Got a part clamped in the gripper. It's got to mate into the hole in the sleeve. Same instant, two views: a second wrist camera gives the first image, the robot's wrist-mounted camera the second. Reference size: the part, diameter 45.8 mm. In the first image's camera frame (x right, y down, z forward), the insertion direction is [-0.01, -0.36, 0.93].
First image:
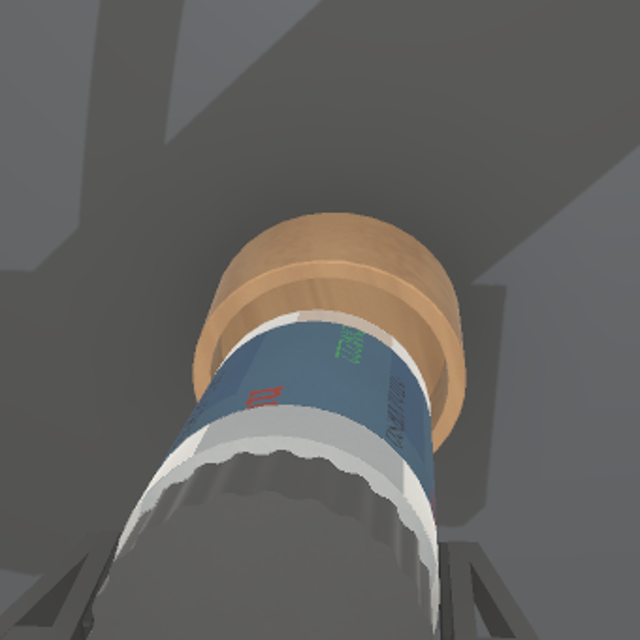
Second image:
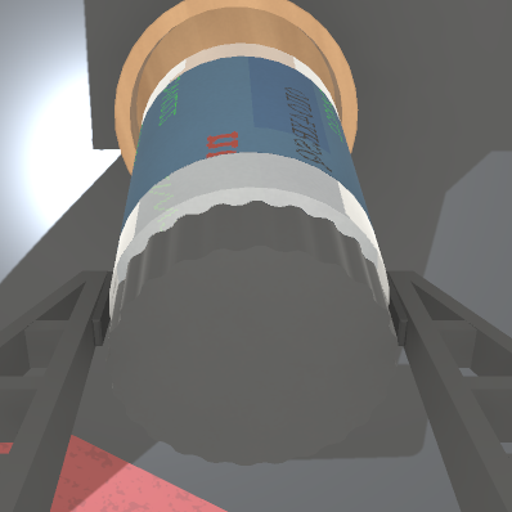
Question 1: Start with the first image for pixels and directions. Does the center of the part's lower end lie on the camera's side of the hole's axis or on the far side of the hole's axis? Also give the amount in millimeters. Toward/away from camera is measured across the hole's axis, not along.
2 mm to the camera's side

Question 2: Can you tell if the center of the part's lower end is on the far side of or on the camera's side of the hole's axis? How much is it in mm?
2 mm to the camera's side

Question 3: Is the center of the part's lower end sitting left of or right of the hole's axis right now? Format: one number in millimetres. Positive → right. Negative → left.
-1

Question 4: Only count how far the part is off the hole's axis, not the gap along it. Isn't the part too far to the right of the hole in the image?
No

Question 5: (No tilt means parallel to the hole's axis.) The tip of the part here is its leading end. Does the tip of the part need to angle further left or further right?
Further left

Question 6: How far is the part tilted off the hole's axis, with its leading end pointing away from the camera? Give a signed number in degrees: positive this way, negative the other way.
15

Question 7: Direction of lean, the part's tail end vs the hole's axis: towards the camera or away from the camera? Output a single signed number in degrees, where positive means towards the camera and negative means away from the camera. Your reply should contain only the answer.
15
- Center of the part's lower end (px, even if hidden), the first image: x=320, y=415
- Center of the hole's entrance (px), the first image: x=329, y=383
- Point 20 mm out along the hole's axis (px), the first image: x=322, y=440
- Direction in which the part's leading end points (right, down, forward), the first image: [0.00, -0.11, 0.99]
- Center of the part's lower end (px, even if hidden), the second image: x=240, y=139
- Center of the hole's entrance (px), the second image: x=236, y=120
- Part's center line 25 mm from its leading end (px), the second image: x=242, y=191
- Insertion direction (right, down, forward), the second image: [0.01, -0.38, 0.92]
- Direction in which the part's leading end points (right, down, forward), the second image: [-0.01, -0.60, 0.80]
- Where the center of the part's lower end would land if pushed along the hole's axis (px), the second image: x=239, y=128
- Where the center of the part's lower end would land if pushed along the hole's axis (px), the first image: x=325, y=375

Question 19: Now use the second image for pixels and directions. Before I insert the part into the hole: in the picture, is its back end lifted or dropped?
Dropped

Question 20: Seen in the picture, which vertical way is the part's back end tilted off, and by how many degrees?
Down, 15°
